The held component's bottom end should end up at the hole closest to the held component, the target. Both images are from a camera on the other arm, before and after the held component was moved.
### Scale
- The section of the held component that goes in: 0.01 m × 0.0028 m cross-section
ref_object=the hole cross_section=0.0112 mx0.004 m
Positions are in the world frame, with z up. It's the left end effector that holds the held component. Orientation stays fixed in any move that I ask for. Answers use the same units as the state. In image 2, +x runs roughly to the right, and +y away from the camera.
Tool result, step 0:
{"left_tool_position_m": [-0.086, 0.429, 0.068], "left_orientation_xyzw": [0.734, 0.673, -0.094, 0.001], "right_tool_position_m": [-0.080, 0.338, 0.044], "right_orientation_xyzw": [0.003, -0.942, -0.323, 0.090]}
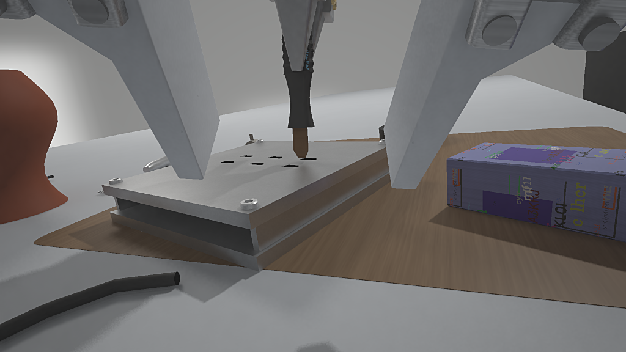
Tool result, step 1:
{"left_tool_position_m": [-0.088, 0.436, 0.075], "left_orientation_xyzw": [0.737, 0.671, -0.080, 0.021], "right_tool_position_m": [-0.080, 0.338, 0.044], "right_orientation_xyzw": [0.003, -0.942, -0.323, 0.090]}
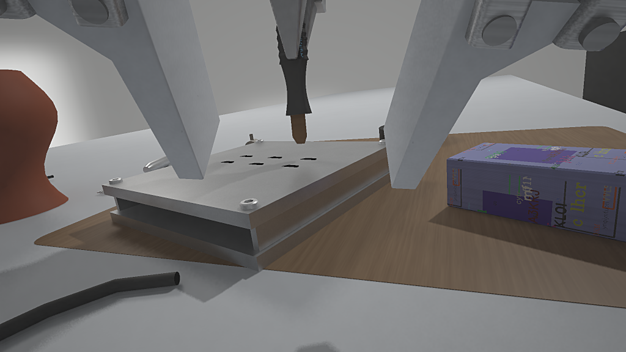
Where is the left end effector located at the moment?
[-0.088, 0.436, 0.075]
